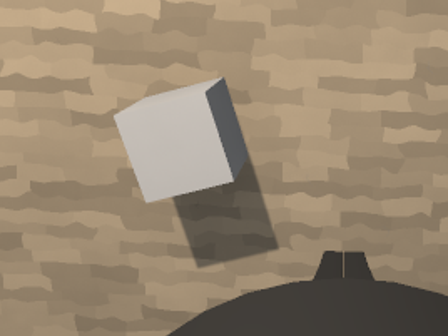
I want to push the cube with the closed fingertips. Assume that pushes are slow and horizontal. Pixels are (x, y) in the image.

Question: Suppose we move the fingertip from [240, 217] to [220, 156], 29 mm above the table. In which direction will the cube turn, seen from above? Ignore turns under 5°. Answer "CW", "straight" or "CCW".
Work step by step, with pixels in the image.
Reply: In the image, it goes mostly up.
The center of mass is at [186, 137].
The push's line passes right of the center of mass.
Pushing up, right of the center of mass, turns it counterclockwise.
Answer: CCW
